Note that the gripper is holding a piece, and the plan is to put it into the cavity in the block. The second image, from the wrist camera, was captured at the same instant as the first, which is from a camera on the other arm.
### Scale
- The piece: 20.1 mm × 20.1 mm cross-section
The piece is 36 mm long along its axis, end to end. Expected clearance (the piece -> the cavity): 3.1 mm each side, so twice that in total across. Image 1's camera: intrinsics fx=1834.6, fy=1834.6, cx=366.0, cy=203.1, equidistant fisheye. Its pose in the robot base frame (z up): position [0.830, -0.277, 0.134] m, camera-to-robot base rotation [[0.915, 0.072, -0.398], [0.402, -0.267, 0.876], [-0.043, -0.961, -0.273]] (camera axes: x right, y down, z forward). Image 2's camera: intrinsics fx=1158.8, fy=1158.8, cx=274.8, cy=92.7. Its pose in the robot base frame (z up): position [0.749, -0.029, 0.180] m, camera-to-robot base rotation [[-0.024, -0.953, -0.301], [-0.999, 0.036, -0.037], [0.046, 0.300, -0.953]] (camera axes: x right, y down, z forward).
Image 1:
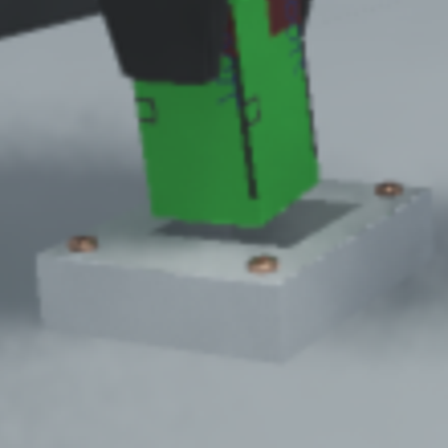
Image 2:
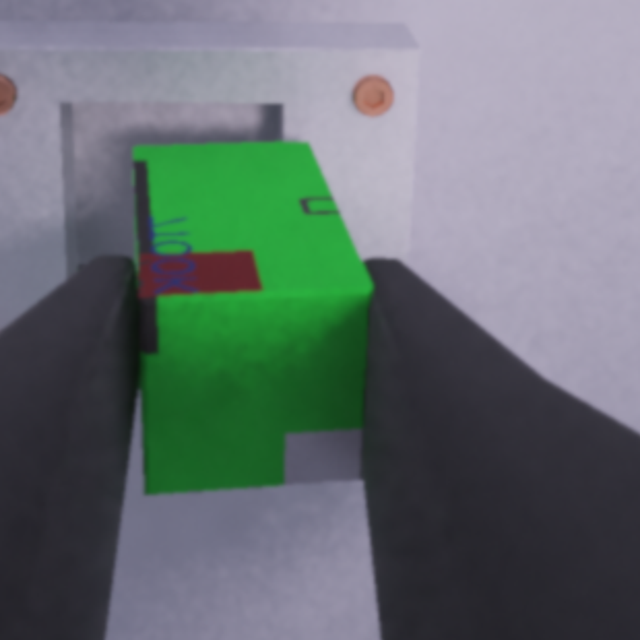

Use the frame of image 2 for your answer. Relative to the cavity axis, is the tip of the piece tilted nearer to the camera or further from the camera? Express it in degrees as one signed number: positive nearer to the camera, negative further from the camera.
1.1

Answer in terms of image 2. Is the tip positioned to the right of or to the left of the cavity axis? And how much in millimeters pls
5.7 mm right

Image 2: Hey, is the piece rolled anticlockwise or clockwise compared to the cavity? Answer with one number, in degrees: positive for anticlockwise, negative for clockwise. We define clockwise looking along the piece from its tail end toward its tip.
0.0

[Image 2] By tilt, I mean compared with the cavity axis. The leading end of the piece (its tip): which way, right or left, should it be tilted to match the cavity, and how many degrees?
Right, 5.0°

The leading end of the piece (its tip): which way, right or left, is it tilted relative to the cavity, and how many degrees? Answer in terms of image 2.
Left, 5.0°
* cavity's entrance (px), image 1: (257, 218)
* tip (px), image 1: (237, 201)
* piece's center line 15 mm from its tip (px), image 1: (225, 112)
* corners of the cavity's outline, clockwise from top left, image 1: (147, 233), (228, 191), (364, 204), (289, 248)
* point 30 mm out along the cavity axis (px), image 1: (246, 38)
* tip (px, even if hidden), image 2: (220, 222)
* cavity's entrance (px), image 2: (173, 206)
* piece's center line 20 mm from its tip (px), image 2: (238, 306)
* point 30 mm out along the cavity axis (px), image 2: (161, 329)
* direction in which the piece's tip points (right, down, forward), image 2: [-0.13, -0.32, 0.94]
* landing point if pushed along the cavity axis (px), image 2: (220, 207)
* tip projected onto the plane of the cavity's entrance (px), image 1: (239, 228)
